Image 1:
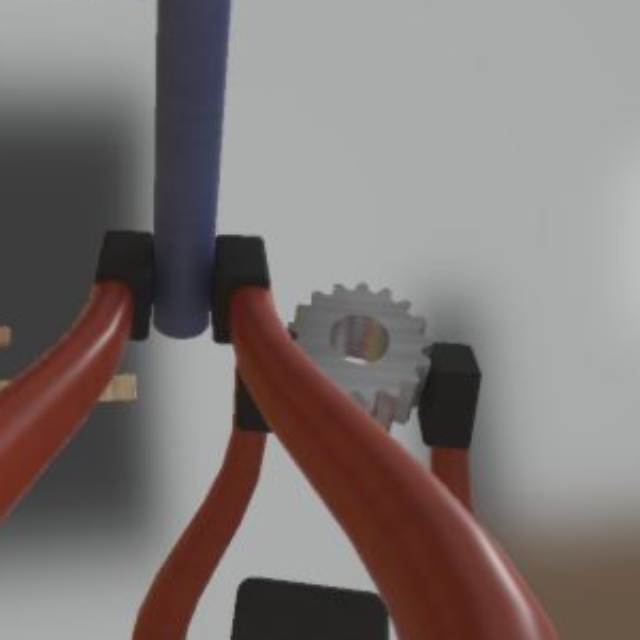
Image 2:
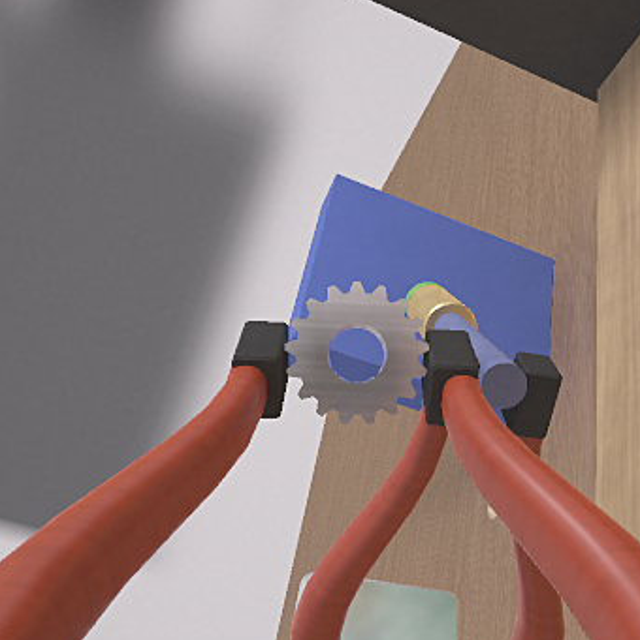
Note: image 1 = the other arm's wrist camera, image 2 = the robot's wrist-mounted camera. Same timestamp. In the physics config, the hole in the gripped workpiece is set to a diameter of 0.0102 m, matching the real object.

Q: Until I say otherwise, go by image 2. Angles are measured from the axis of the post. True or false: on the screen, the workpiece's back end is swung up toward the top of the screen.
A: True
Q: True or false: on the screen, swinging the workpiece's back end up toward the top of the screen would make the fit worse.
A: True
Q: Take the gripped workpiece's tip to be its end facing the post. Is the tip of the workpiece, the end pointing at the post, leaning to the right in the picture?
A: Yes
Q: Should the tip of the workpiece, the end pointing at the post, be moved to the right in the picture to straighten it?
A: No
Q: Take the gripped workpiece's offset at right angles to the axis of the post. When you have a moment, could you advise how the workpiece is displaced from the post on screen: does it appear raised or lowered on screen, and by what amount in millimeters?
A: Raised, 7.9 mm
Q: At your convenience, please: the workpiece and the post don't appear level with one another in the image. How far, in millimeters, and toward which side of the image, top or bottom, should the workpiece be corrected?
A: Toward the bottom, 7.9 mm
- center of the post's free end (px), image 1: [181, 319]
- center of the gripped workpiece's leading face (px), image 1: [359, 338]
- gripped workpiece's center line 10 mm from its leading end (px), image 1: [353, 371]
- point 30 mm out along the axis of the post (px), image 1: [176, 443]
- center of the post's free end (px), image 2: [504, 385]
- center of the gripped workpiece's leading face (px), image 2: [356, 355]
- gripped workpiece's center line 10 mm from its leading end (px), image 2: [357, 353]
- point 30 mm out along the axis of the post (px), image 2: [546, 430]
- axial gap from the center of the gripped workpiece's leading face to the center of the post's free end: 5.2 mm
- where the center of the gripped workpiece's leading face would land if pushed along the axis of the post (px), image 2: [355, 349]
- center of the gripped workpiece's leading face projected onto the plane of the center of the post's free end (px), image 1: [364, 315]
